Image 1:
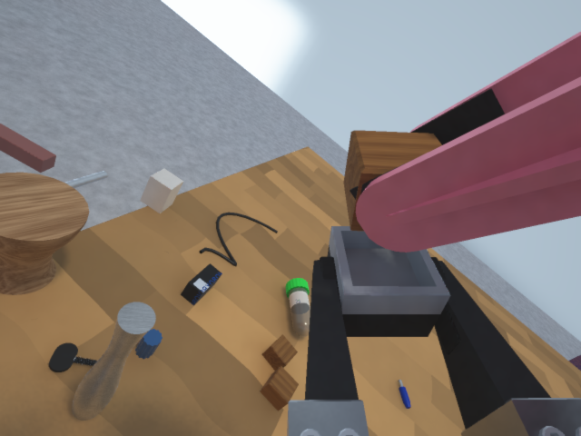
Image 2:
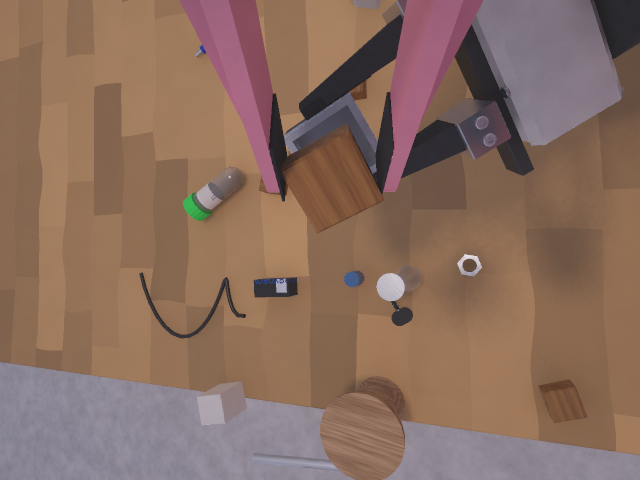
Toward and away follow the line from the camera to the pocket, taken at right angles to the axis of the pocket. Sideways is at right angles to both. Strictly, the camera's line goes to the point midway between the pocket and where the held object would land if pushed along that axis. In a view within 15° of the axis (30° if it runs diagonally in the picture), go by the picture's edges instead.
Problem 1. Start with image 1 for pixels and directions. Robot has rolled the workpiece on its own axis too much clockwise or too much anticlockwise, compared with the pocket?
clockwise
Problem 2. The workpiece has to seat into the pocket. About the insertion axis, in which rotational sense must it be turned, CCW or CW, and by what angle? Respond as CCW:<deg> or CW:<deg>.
CCW:4
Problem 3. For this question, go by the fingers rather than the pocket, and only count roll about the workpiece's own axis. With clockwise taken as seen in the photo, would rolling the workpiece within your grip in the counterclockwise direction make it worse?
Yes
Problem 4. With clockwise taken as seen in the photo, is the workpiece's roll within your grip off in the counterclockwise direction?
Yes
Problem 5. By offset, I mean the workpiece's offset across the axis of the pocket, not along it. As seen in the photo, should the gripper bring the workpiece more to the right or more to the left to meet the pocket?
It should bring it more to the right.
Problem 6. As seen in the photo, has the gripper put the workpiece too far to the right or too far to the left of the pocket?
It has put it too far to the left.
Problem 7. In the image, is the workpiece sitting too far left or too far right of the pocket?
Left
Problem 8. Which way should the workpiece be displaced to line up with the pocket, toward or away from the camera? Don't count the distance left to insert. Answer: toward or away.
toward
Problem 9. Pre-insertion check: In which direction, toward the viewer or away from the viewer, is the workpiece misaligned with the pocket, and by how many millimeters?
Away from the viewer, 2.4 mm
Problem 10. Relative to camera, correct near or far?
Near
